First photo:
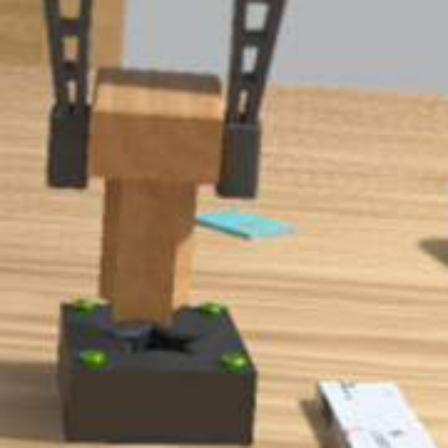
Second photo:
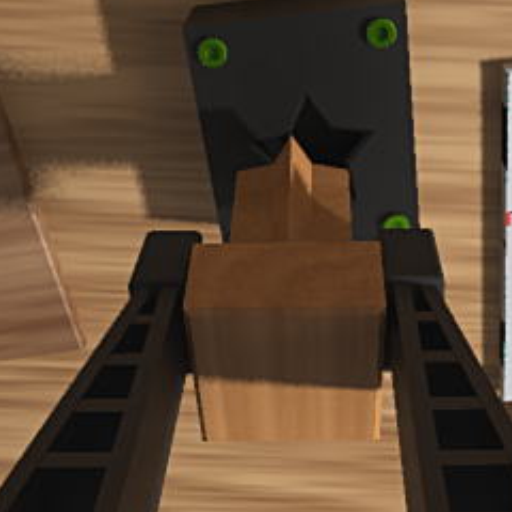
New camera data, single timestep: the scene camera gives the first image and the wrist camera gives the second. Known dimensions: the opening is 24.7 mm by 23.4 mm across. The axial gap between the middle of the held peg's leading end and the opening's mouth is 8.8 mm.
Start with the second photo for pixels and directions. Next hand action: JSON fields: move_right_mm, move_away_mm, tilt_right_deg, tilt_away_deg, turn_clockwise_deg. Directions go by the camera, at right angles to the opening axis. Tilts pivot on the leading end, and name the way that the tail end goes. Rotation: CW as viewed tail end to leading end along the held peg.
{"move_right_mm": 3.9, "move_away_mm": -2.8, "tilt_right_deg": -1, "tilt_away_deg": -10, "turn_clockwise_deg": -6}
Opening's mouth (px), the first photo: (156, 339)
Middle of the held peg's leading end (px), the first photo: (142, 308)
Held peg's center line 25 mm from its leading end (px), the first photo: (149, 217)
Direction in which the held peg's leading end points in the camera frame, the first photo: [-0.07, 0.95, 0.30]
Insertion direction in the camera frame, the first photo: [-0.07, 0.99, 0.14]
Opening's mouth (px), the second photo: (312, 157)
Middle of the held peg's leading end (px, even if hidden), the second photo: (293, 184)
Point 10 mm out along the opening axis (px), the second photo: (312, 175)
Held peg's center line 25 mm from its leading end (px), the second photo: (291, 256)
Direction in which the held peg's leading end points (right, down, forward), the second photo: [0.00, -0.65, 0.76]
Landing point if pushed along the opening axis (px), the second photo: (294, 168)
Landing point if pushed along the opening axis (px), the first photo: (140, 342)
